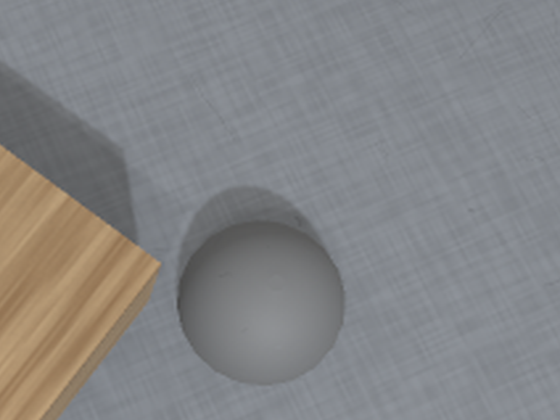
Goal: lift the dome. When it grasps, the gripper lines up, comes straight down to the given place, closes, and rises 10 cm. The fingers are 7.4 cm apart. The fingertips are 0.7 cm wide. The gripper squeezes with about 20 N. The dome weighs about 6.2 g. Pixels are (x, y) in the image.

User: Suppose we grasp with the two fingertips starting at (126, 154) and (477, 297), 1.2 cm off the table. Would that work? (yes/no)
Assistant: no
